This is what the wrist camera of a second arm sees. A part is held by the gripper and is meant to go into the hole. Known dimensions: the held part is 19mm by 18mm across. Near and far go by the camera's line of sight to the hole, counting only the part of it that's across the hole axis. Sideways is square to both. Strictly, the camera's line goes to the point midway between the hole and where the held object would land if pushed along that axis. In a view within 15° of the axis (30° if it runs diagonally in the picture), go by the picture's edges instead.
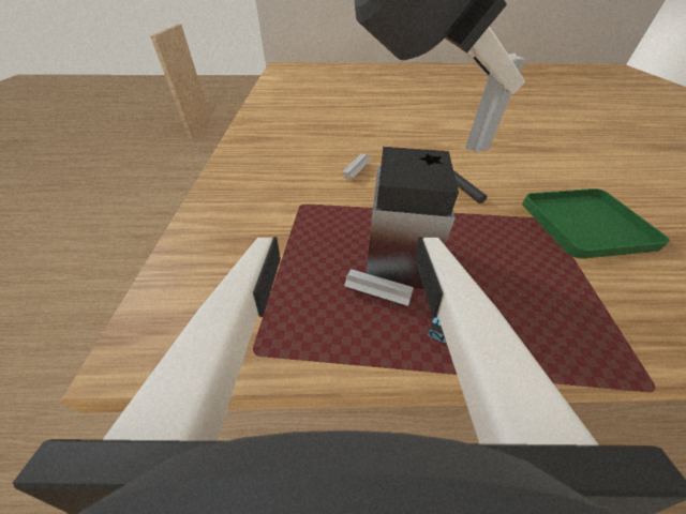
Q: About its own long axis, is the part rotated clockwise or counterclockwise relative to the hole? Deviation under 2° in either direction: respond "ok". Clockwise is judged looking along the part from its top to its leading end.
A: Counterclockwise
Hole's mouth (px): [431, 159]
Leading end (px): [476, 147]
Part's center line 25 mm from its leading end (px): [487, 116]
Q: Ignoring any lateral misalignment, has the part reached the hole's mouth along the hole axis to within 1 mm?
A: No
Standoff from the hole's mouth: 12.4 mm
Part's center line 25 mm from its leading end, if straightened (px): [487, 115]
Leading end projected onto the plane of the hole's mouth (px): [471, 161]
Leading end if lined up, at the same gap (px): [435, 145]
